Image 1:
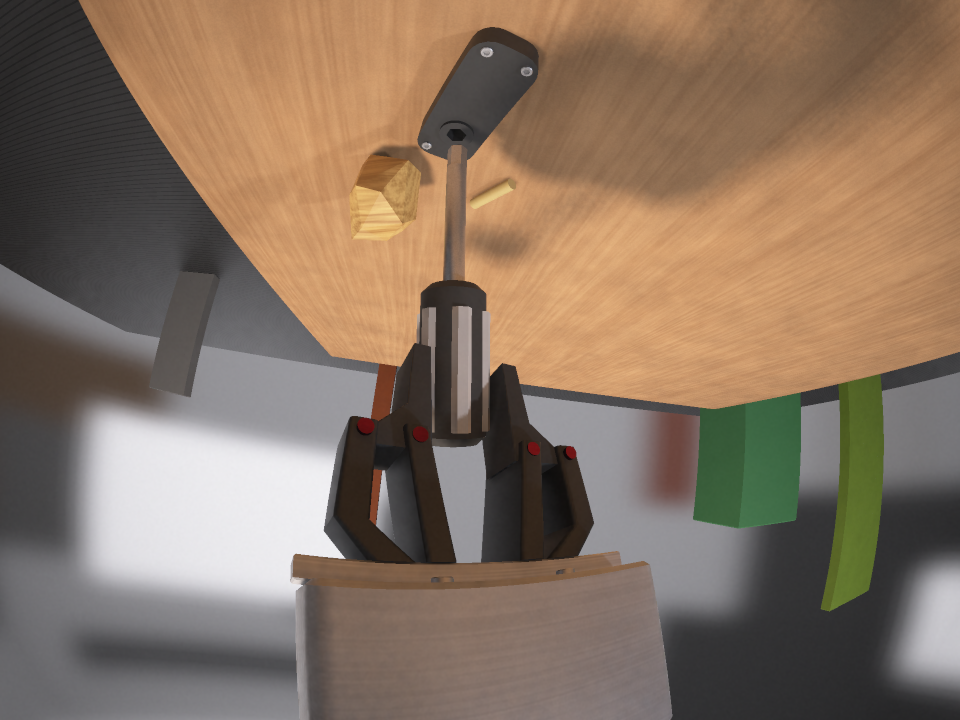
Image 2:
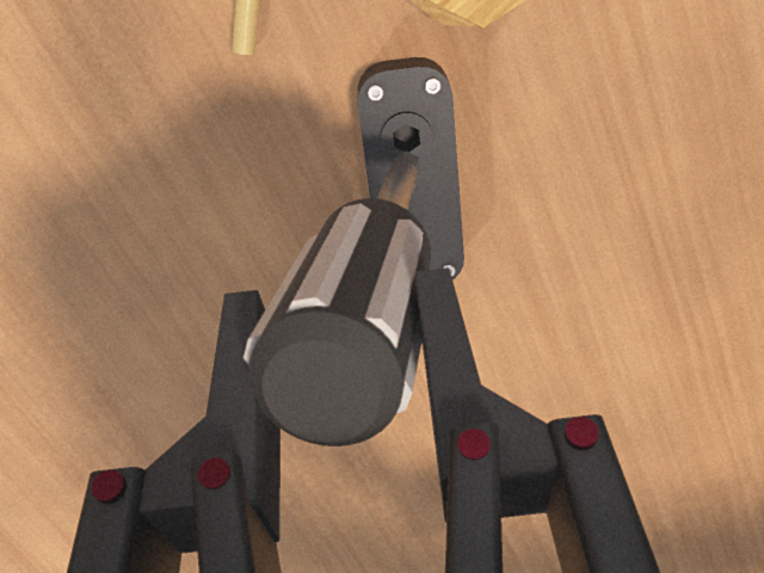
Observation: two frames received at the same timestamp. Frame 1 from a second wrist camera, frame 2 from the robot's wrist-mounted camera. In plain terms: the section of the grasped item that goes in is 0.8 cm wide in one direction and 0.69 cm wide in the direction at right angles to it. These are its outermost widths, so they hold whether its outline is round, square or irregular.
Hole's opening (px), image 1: (456, 135)
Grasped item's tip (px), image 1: (457, 148)
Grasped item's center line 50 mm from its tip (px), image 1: (454, 259)
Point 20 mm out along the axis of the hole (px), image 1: (449, 167)
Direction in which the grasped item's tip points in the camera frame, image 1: [0.01, -1.00, 0.09]
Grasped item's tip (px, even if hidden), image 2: (407, 164)
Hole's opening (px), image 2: (406, 138)
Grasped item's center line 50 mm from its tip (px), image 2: (382, 229)
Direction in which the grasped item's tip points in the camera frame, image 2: [0.13, -0.43, 0.89]
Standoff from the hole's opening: 1.13 cm
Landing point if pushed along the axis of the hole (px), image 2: (405, 150)
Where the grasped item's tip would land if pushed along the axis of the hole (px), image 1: (461, 130)
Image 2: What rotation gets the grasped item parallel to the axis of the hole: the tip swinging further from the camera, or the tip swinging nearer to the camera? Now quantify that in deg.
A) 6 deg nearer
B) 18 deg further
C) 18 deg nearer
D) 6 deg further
A
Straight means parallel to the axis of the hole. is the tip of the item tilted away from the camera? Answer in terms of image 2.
yes
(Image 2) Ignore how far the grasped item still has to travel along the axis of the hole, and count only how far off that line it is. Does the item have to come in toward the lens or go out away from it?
in
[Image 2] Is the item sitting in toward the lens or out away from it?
out
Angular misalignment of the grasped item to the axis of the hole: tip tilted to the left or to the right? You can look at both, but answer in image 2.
Right
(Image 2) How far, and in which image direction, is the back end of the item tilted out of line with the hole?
9° to the left
